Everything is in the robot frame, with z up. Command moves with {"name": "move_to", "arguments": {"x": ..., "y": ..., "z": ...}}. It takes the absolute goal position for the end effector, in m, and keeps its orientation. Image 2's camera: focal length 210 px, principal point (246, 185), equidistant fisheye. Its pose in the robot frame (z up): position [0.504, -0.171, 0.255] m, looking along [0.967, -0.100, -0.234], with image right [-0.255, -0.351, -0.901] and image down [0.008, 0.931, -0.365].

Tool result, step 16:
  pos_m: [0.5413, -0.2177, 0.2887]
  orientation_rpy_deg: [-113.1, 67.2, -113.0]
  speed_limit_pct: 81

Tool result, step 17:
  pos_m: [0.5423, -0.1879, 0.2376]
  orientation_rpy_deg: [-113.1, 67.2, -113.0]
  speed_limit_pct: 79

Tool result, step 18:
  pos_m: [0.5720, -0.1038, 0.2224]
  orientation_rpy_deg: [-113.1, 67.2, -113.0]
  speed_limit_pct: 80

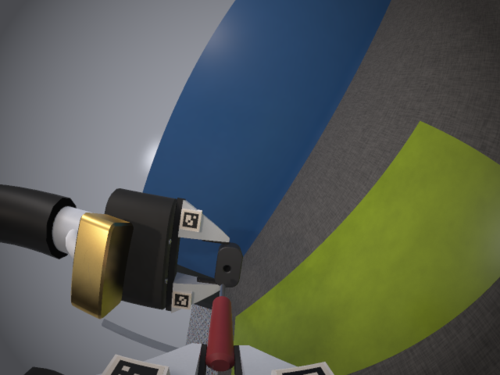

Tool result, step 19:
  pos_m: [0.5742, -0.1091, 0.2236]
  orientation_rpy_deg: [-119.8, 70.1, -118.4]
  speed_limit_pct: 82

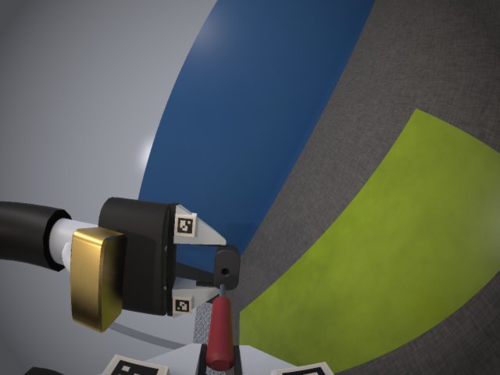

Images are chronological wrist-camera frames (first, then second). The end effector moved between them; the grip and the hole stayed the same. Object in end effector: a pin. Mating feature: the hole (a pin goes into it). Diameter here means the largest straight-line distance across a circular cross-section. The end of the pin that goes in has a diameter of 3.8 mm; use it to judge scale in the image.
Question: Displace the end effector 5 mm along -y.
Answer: {"name": "move_to", "arguments": {"x": 0.5742, "y": -0.1141, "z": 0.2236}}

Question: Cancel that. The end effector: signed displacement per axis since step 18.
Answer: [0.0022, -0.0053, 0.0012]

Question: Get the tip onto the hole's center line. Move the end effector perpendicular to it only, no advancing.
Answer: {"name": "move_to", "arguments": {"x": 0.5740, "y": -0.1114, "z": 0.2224}}
